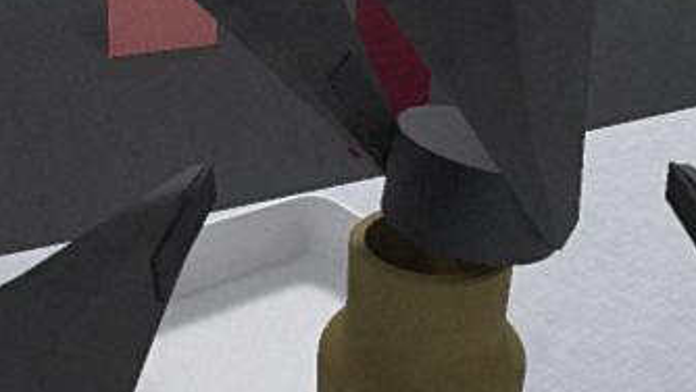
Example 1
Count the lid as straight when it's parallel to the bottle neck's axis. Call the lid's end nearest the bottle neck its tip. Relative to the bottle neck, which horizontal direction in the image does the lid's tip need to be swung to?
Right

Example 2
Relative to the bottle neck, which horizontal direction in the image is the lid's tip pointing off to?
Left

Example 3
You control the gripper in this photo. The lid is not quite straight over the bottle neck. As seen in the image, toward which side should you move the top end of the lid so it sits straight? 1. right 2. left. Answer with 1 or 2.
2

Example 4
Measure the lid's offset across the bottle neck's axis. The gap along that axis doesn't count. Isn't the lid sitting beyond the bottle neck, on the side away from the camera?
Yes

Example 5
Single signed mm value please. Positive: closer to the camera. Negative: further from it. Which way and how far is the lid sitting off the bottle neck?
-3

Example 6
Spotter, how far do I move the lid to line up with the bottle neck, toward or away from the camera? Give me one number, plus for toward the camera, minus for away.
+3 mm

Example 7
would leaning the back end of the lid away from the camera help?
no

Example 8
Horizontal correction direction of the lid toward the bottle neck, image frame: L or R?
L

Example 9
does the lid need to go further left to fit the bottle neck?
yes

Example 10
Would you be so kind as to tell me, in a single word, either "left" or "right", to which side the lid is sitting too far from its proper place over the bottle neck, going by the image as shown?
right
